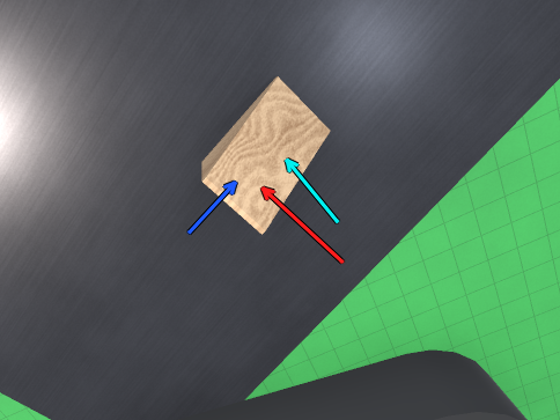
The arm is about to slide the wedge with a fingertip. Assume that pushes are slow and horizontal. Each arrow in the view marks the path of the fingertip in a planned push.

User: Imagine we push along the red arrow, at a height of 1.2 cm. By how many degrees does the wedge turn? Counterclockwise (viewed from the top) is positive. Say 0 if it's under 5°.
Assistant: -29
